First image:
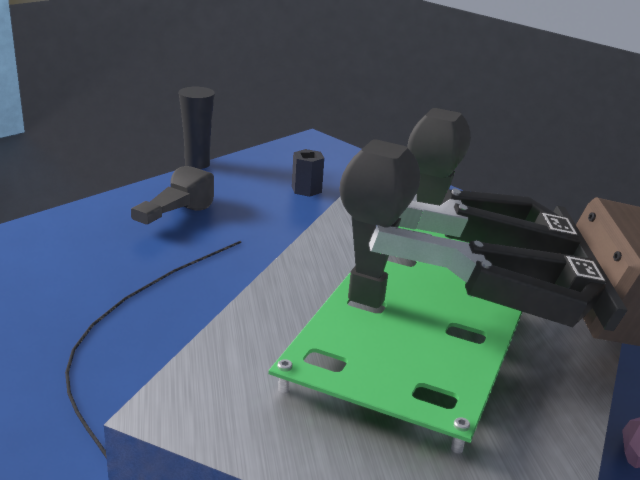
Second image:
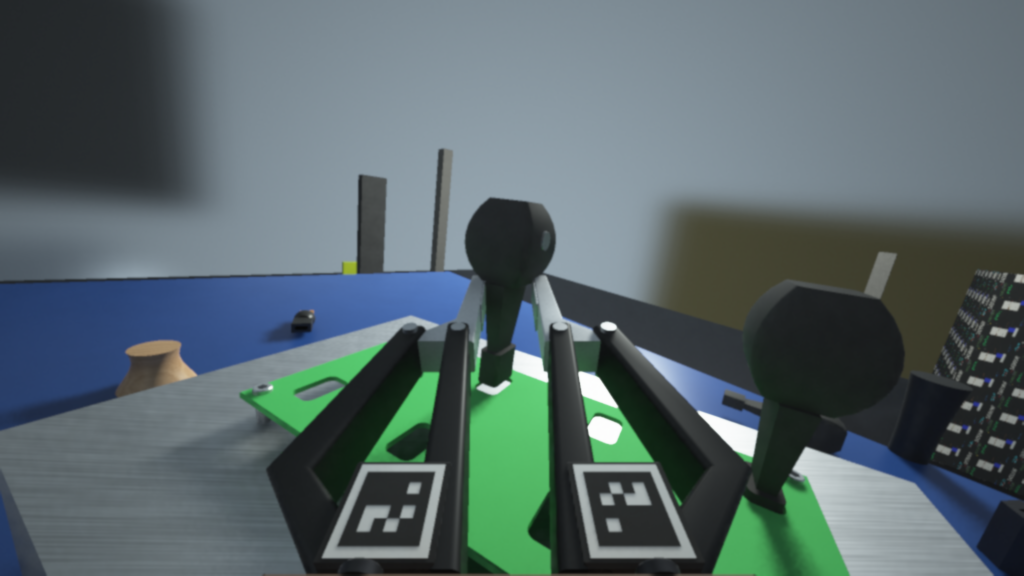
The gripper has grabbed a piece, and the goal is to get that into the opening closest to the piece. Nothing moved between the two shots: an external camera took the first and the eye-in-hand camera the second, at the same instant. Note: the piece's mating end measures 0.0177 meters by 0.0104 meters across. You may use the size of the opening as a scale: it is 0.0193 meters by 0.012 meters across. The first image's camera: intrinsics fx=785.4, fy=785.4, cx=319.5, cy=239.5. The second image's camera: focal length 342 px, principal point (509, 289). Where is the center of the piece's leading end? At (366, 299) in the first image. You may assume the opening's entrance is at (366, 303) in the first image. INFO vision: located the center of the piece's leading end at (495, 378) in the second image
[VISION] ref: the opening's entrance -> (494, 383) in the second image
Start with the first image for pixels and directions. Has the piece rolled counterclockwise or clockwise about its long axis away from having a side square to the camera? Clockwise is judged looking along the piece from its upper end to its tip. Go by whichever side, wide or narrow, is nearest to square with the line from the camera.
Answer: Clockwise
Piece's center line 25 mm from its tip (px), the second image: (501, 328)
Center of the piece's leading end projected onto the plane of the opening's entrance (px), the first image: (365, 303)
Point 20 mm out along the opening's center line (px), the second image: (498, 344)
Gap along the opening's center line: 2.3 mm
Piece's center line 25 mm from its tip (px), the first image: (371, 257)
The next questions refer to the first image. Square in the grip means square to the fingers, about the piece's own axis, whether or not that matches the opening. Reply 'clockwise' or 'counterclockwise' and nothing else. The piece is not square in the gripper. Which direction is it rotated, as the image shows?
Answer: clockwise
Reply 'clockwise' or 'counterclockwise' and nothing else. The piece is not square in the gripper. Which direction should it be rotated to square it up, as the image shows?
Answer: counterclockwise
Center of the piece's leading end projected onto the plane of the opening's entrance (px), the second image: (494, 382)
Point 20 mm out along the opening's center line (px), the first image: (370, 270)
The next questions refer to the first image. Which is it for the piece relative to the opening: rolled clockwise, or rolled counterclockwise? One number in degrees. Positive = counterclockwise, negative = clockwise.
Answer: 0.0
